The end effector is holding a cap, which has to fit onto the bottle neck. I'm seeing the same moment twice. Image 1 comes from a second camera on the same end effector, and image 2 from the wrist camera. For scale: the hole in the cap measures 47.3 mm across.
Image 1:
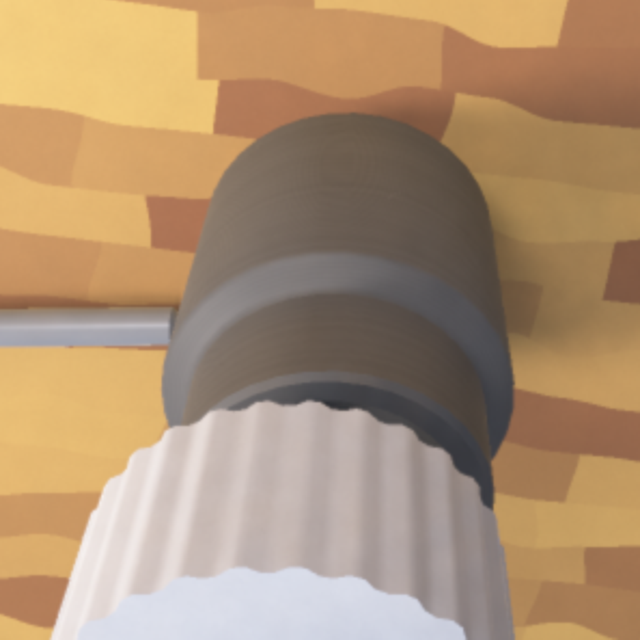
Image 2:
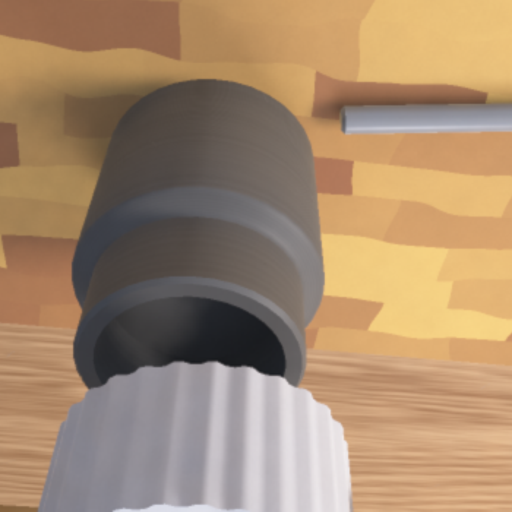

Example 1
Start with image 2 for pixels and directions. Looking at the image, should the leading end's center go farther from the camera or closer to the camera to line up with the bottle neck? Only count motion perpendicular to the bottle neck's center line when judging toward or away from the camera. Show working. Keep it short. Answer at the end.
Image 2: leading end at (203,453), bottle neck at (189,364)
Image 1: leading end at (295,569), bottle neck at (330,506)
Let g be the gap along the axis, d the offset away from image 2's camera, and s the offset to the right in image 2
s ≈ 4.1 mm
In image 2 it looks 15.0 mm out along the axis: 0.79 g + 0.61 d - 0.01 s = 15.0
In image 1 it looks 7.4 mm out along the axis: 0.74 g - 0.67 d - 0.02 s = 7.4
Solving: g = 14.9 mm, d = 5.3 mm
=> Closer
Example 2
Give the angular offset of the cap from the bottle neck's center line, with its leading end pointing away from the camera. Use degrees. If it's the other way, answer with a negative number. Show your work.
Leading end at (203,453)
10 mm back along its center line: (198,510)
If it were straight, that would be at (198,509)
The difference has a component of 0.9 px farther from the camera
At about 3.25 px/mm, that's 0.9 / 3.25 = 0.3 mm
Its rear end leans asin(0.3 / 10) = 2° that way, so its leading end points closer to the camera
=> -2
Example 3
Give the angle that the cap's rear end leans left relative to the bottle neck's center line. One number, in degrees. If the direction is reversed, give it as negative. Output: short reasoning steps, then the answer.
Leading end at (203,453)
10 mm back along its center line: (198,510)
If it were straight, that would be at (198,509)
The difference has a component of 0.1 px left
At about 5.79 px/mm, that's 0.1 / 5.79 = 0.0 mm
Its rear end leans asin(0.0 / 10) = 0° that way
=> 0
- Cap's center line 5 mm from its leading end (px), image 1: (291,604)
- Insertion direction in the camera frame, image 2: [0.00, -0.50, 0.87]
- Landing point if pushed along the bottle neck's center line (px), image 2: (208,383)
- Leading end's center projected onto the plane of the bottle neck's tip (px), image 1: (304,475)
